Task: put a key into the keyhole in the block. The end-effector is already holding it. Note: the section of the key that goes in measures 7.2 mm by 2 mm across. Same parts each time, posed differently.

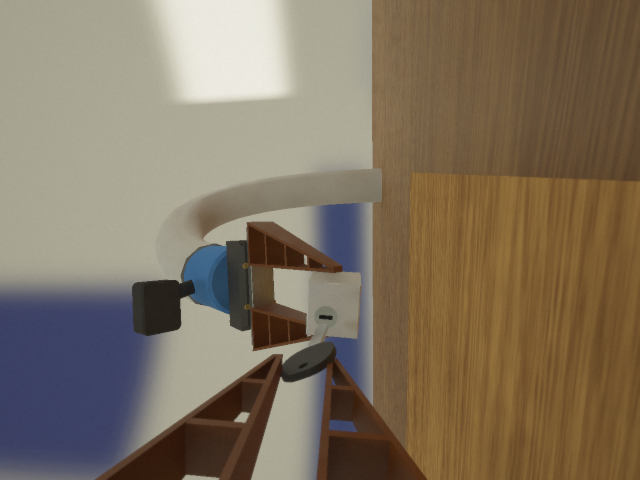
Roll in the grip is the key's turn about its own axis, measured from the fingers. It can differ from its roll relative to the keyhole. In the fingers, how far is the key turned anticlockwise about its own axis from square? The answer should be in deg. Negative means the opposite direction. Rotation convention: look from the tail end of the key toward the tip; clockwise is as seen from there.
27
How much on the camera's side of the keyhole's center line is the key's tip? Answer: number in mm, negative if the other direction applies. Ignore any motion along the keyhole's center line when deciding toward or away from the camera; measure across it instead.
1

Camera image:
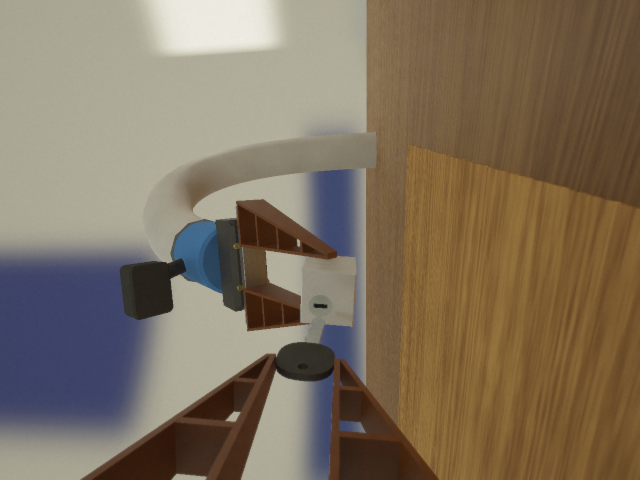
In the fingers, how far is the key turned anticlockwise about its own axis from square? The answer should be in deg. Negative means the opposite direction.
0
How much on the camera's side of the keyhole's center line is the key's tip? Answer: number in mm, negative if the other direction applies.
-1
